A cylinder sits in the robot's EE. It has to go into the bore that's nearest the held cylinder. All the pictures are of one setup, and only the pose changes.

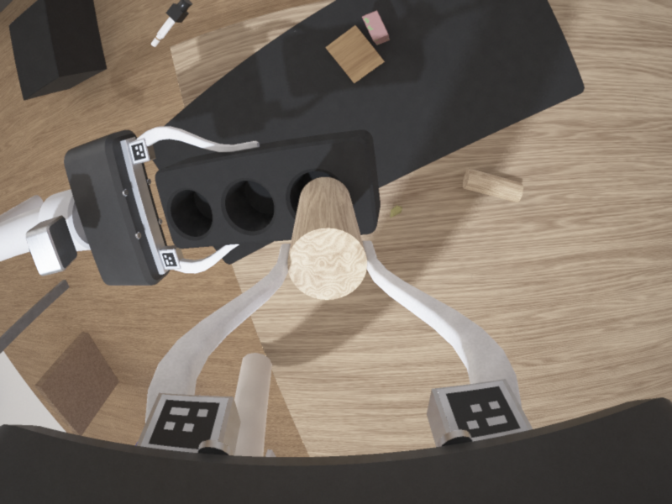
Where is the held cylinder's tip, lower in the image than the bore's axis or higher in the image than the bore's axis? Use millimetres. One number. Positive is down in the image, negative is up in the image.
0

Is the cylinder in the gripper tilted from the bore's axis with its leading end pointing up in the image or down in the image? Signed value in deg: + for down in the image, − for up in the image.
1

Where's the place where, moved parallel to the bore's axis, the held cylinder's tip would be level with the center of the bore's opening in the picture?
(326, 199)

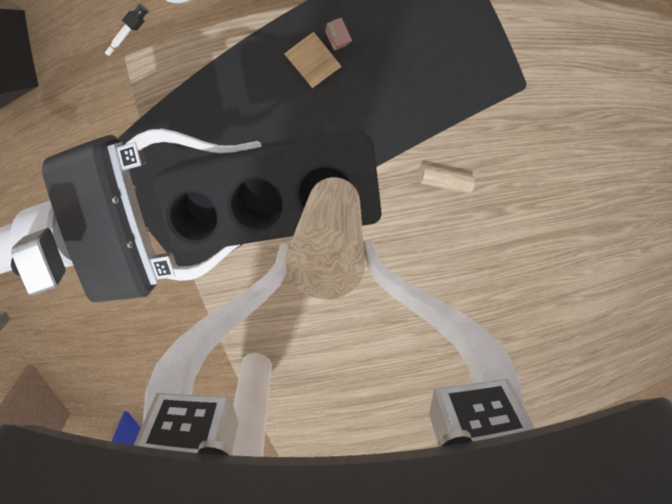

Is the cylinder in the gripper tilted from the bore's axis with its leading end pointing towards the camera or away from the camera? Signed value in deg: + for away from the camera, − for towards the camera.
1

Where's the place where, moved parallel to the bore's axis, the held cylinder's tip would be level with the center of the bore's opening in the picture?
(333, 193)

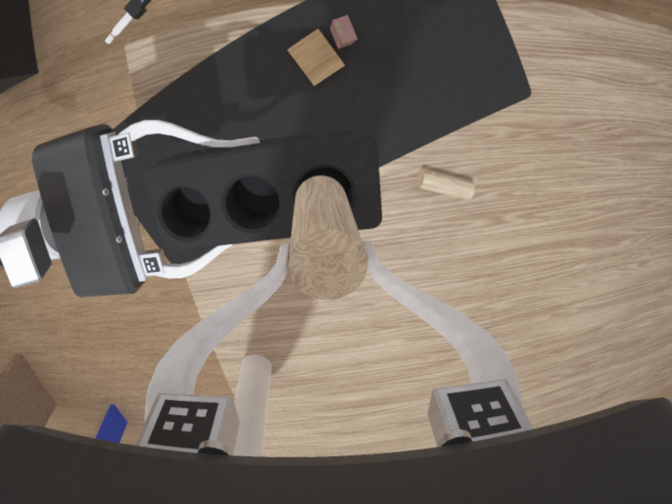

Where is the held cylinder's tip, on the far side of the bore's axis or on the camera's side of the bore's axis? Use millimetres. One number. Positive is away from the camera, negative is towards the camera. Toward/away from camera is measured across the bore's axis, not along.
1

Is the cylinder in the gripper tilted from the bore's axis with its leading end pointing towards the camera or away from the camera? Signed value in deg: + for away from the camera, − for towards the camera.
-1

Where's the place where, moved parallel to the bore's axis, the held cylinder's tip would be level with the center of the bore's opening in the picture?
(320, 196)

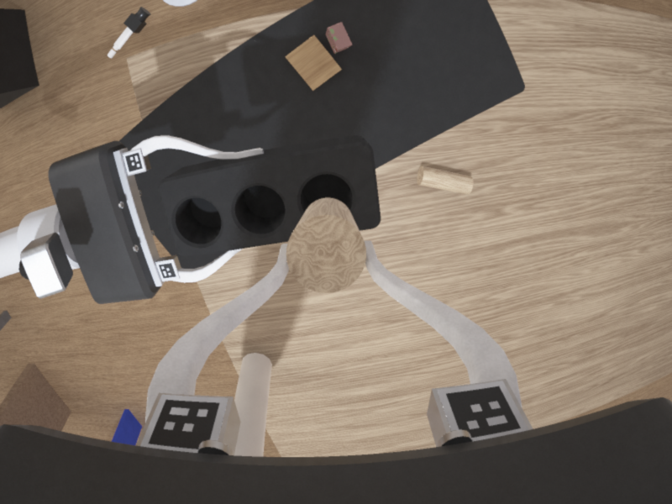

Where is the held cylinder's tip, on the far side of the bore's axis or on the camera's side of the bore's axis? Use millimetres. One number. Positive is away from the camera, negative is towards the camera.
6

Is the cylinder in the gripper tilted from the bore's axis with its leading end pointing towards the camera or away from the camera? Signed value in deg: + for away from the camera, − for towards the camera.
12

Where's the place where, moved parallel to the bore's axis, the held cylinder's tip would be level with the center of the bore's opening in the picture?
(327, 209)
